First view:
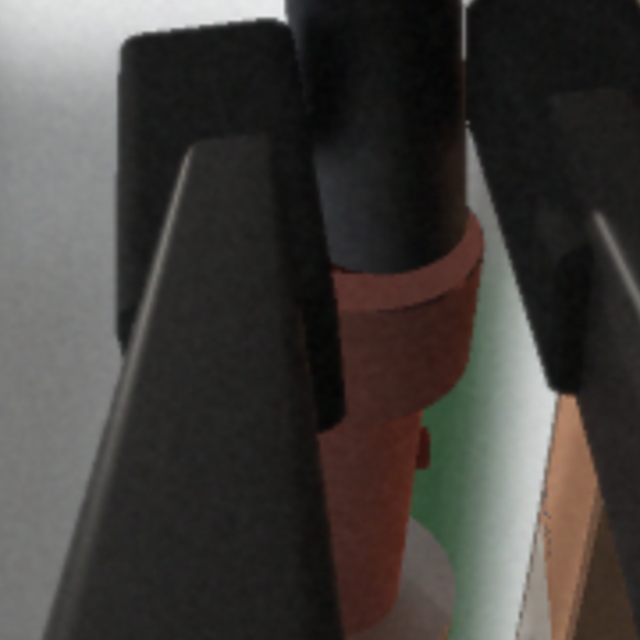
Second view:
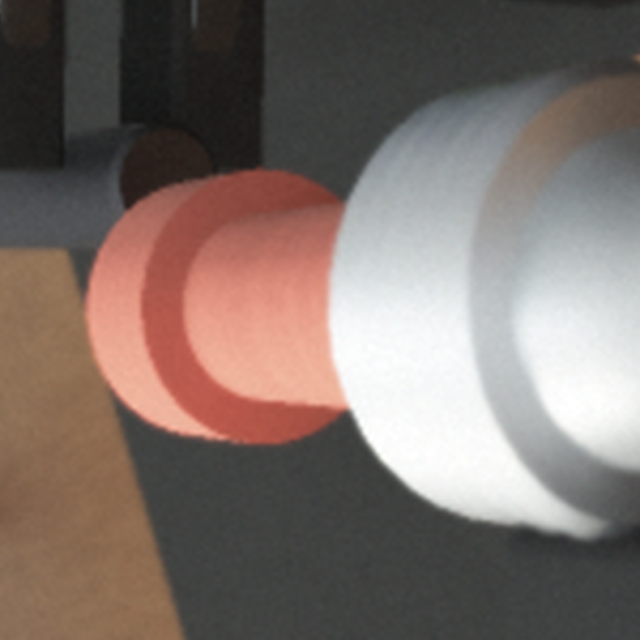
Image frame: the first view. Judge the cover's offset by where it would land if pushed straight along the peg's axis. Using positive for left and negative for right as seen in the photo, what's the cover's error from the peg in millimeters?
+2.4 mm
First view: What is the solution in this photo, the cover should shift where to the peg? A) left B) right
B
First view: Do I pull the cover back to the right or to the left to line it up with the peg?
right
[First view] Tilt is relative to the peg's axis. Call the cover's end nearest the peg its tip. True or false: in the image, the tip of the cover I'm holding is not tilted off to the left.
True
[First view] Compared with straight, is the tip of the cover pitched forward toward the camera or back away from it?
The tip is pitched back away from the camera.
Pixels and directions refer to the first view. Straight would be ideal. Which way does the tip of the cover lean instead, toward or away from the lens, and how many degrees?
Away from the lens, 3°
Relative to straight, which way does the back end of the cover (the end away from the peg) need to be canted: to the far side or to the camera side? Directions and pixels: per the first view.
Far side
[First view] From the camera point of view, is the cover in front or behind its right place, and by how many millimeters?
Behind, 9.9 mm
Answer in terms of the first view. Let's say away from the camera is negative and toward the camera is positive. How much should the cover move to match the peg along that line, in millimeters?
+9.9 mm
